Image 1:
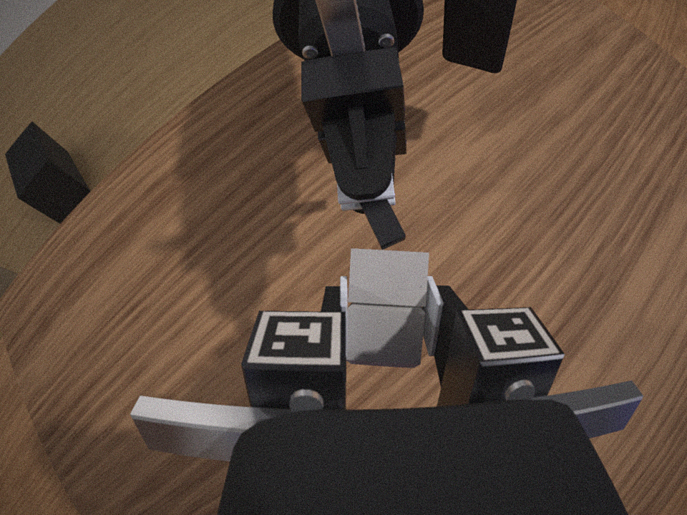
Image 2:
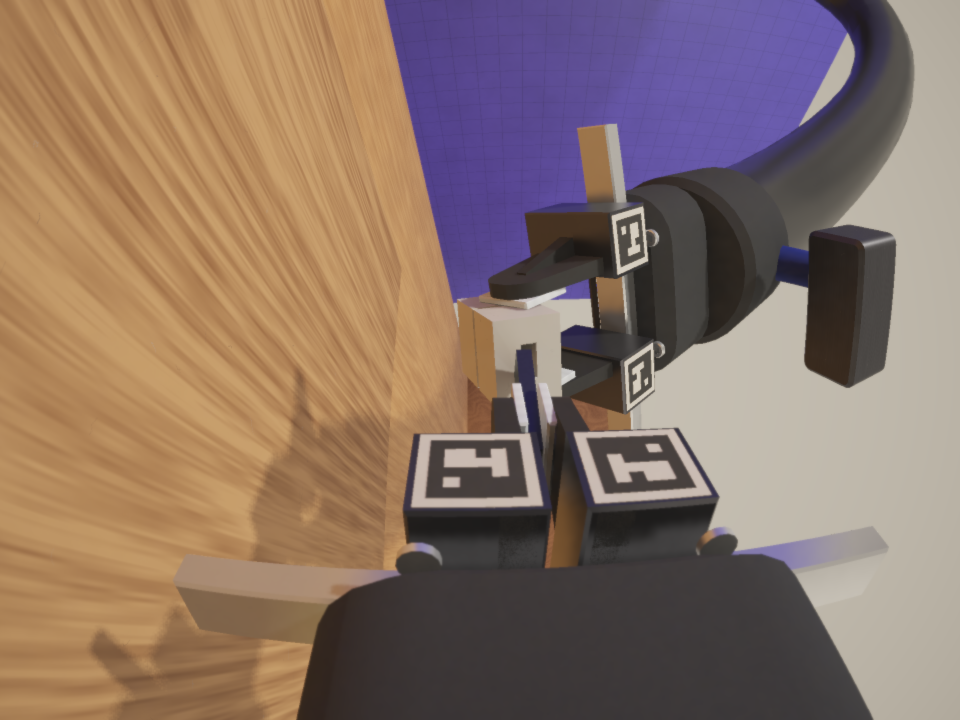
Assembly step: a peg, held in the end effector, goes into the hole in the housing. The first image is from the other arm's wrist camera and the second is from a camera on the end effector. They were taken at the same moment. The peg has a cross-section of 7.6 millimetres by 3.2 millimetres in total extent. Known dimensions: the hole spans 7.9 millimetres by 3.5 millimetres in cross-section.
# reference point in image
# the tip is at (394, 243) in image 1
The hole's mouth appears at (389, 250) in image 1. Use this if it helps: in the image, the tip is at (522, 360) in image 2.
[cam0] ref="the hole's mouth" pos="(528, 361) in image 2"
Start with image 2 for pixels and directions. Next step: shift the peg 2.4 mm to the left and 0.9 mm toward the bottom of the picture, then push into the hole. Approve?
Not yet. That move goes the wrong way. Swing the peg's rear end 14 degrees to the right and 29 degrees toward the top of the picture, pivoting on its tip. Move the peg 2.4 mm to the right and 0.9 mm toward the bottom of the picture. Then slide it straight in.
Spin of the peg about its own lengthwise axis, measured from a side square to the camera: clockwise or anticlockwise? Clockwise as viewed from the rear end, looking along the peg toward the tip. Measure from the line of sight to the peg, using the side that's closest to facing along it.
clockwise
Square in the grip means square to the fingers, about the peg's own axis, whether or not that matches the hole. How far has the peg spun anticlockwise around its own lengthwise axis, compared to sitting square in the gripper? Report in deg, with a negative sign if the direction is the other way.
0
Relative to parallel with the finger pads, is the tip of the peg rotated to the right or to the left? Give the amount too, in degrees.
0 degrees
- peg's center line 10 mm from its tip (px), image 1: (379, 213)
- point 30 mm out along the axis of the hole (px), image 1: (394, 143)
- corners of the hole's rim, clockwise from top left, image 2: (520, 345), (535, 343), (536, 377), (522, 379)
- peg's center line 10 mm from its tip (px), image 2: (526, 396)
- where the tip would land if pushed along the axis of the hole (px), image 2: (518, 358)
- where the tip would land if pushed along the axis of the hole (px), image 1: (393, 250)
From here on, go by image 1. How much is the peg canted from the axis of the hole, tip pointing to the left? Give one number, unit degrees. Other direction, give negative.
-28
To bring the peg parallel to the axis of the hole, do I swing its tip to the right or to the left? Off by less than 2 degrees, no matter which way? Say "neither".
left
